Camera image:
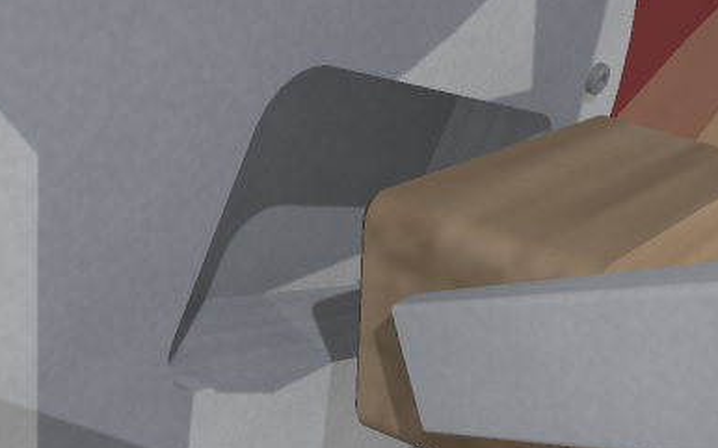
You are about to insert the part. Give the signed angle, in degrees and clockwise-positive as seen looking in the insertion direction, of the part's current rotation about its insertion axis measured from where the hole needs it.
-15°

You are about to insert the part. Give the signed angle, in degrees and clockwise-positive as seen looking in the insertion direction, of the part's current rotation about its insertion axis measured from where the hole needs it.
-15°

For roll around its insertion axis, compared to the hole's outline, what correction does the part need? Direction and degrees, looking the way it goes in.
Clockwise 15°

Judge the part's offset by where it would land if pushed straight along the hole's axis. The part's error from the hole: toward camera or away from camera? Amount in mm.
Away from camera, 10.7 mm.

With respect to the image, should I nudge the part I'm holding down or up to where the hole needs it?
down

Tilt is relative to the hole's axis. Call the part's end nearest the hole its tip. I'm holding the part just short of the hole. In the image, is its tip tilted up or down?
Down

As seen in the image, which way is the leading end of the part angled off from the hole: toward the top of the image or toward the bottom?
bottom

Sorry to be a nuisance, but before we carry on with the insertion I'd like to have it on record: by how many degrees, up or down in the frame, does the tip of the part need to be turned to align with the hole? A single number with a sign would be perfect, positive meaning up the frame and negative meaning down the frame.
+12°

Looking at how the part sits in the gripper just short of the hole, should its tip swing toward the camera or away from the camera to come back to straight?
Its tip should swing 7° toward the camera.

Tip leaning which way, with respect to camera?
Away from the camera.

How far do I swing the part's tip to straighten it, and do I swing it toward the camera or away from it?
7°, toward the camera
